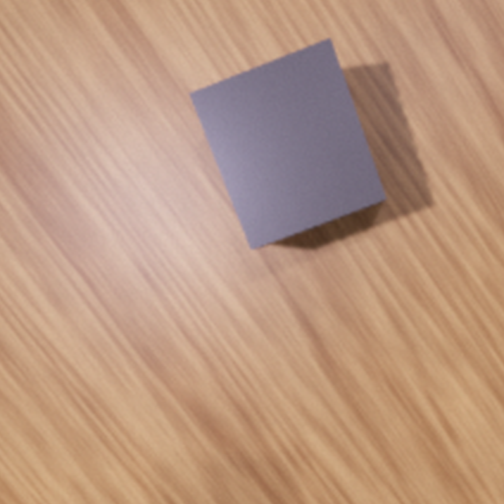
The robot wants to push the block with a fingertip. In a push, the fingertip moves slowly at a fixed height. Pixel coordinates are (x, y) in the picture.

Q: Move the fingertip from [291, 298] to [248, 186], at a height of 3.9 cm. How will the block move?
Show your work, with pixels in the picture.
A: In the picture, it goes mostly up.
The center of mass is at [296, 153]. Projected to the push's height, it's at [293, 150].
The push's line passes left of the center of mass.
Pushing up, left of the center of mass, turns it clockwise.
Answer: It slides, and turns clockwise by about 30° (seen from above).
